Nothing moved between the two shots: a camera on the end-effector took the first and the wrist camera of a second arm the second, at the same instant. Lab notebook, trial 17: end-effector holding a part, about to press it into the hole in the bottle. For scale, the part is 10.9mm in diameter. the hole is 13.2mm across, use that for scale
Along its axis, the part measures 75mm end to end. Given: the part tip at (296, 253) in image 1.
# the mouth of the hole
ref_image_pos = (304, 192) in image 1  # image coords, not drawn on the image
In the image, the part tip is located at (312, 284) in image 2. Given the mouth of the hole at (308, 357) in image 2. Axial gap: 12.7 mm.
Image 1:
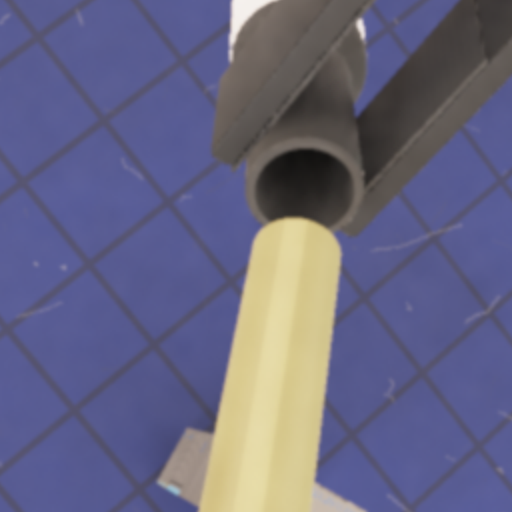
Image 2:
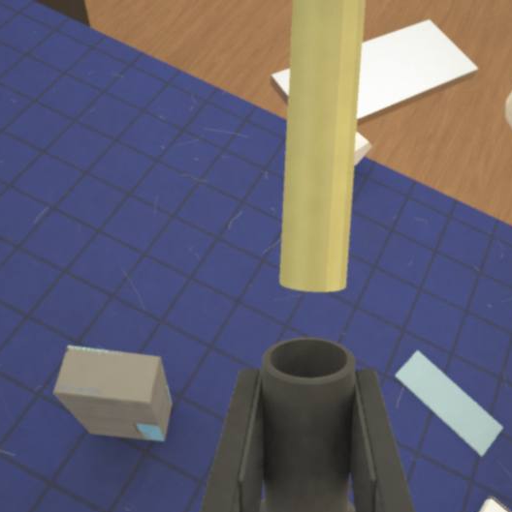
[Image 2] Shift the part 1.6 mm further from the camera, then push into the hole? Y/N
No. That move goes the wrong way. Swing the part's back end 2 degrees to the left and 9 degrees nearer to the camera, pivoting on its tip. Shift the part 1.6 mm nearer to the camera. Then guide it straight in.
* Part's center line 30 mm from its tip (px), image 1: (266, 438)
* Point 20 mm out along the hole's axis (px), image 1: (308, 281)
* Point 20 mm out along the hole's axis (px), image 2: (310, 244)
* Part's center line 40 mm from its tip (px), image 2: (327, 27)
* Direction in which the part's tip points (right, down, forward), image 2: [-0.05, 0.98, 0.17]
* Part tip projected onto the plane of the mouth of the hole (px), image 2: (311, 352)
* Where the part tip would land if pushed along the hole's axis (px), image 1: (294, 198)
